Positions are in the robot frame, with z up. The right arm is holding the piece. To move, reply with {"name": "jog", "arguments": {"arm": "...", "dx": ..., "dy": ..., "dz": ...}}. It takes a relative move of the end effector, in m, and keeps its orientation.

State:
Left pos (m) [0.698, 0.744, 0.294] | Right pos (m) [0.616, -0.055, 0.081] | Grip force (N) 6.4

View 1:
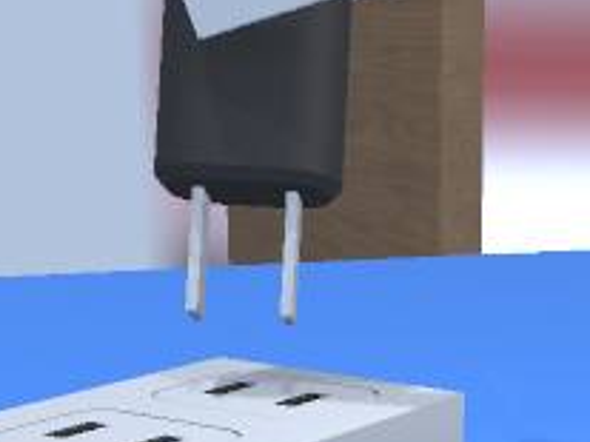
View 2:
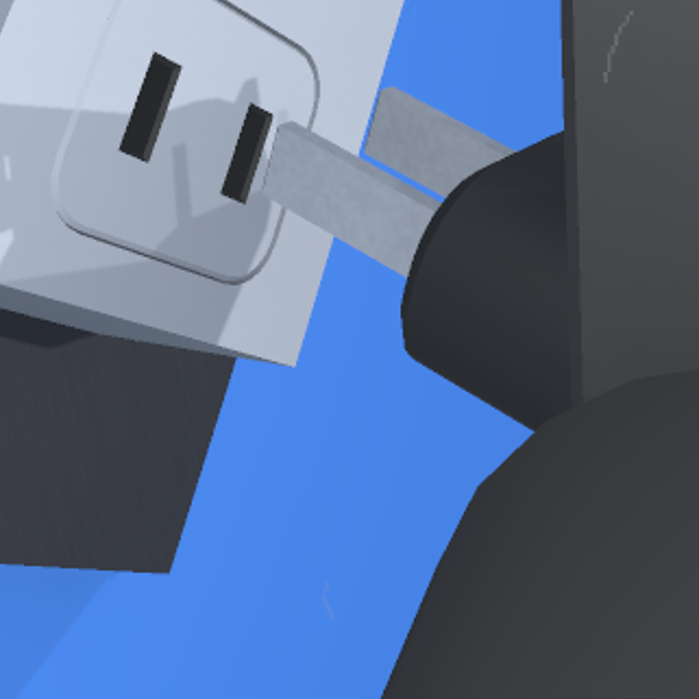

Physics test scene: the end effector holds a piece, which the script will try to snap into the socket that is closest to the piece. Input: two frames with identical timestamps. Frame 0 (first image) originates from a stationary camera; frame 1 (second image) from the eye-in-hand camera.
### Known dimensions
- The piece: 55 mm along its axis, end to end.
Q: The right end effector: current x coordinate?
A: 0.616
